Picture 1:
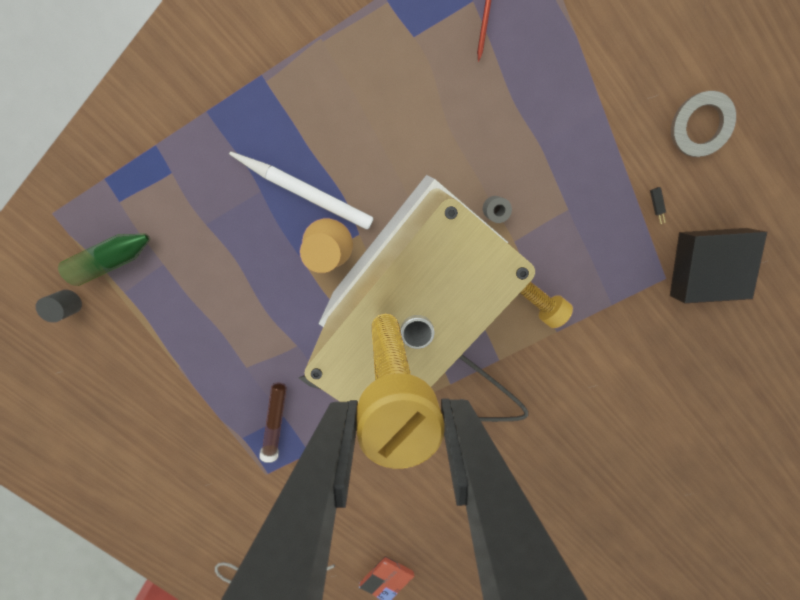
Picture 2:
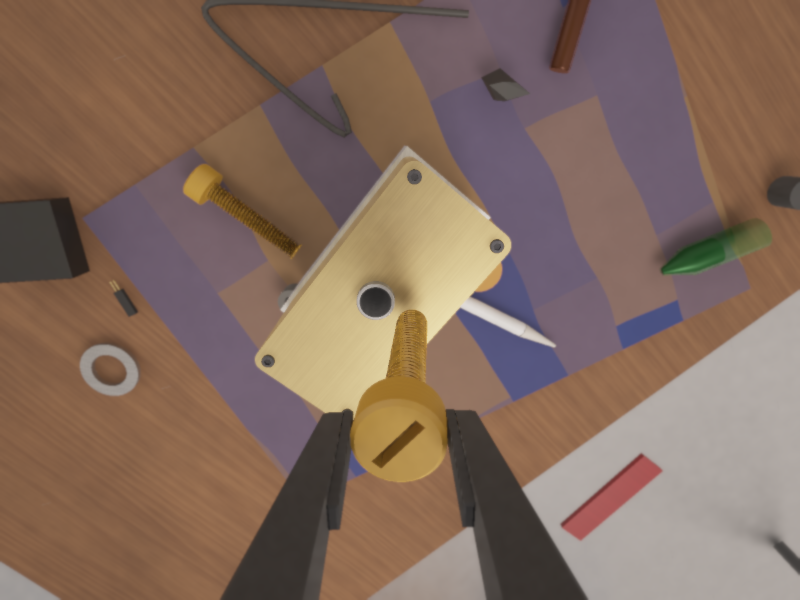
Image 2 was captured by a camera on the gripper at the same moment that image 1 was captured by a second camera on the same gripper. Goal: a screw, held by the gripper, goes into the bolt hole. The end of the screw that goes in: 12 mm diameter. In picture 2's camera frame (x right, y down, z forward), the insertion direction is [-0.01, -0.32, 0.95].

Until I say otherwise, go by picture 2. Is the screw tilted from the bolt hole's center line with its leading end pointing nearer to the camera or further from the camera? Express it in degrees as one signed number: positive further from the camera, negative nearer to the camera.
-0.5

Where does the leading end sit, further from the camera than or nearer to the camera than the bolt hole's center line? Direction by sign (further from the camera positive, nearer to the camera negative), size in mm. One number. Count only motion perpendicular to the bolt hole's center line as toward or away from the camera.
6.1

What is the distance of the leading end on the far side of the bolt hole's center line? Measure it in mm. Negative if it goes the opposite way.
6.1

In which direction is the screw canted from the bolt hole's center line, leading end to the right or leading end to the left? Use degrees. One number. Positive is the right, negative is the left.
4.5

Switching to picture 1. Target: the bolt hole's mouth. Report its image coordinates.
[417, 333]

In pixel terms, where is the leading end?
[385, 326]

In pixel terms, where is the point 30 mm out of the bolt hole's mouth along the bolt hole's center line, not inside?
[421, 365]

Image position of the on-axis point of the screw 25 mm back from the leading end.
[389, 351]

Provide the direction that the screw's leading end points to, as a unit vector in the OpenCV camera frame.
[-0.09, -0.31, 0.95]

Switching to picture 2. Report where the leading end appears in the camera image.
[412, 323]

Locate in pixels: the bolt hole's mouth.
[375, 302]

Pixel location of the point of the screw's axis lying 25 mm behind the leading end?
[408, 351]

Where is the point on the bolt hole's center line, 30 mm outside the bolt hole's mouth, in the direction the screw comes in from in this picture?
[372, 331]

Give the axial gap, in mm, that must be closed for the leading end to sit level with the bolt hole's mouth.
6.1 mm

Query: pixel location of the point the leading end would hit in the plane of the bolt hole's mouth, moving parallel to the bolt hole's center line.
[411, 317]

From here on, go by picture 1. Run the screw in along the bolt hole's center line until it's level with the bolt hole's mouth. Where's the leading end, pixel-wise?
[385, 320]

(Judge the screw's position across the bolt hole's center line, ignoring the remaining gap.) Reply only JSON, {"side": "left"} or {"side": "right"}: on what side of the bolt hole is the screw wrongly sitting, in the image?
{"side": "left"}

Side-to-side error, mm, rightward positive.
-13.9 mm

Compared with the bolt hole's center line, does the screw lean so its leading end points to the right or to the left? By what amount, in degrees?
4.5° left

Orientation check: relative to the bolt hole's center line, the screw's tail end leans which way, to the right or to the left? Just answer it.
Right
